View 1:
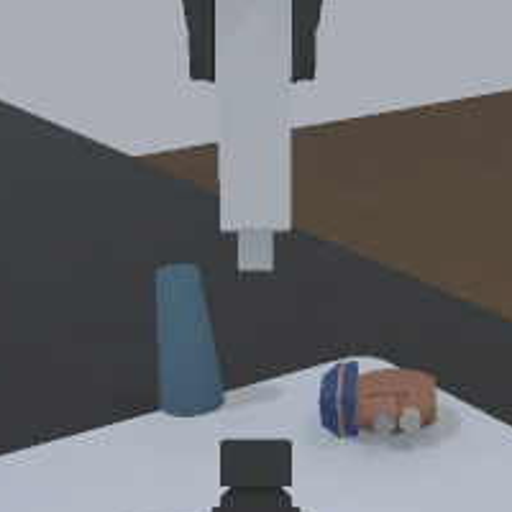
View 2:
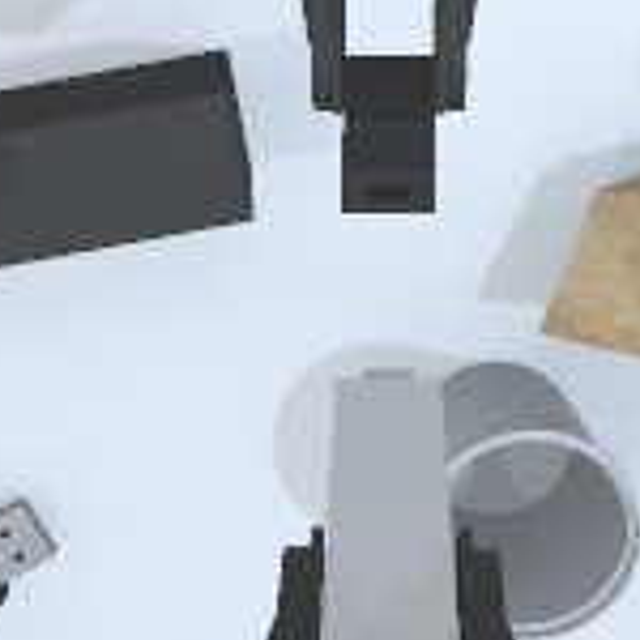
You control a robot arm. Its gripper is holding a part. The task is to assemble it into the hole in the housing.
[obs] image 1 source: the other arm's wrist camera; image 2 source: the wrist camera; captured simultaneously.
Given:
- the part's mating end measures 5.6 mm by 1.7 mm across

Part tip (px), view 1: x=255, y=269
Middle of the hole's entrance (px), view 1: x=256, y=440
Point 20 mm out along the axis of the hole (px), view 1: x=256, y=316
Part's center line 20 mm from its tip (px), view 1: x=254, y=145
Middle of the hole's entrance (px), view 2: x=388, y=194
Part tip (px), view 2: x=387, y=374
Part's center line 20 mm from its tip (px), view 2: x=388, y=494
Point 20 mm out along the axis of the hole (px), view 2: x=387, y=315
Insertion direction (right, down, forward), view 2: [0.02, -0.71, 0.71]
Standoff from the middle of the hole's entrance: 27.9 mm
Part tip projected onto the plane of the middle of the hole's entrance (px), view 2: x=388, y=201
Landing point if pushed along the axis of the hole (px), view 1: x=255, y=440

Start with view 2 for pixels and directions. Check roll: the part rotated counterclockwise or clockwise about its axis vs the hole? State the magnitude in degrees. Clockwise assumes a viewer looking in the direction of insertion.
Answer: Hard to tell from this view: probably between 9.0° clockwise and 20.0° counterclockwise. I'd look again from closer, or from another side.

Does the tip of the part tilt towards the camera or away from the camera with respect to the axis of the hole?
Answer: Away

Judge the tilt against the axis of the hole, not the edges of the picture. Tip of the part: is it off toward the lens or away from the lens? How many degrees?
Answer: Away from the lens, 10.7°

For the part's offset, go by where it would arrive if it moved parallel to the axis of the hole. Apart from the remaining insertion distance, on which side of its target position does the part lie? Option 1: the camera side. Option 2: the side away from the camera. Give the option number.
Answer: 2
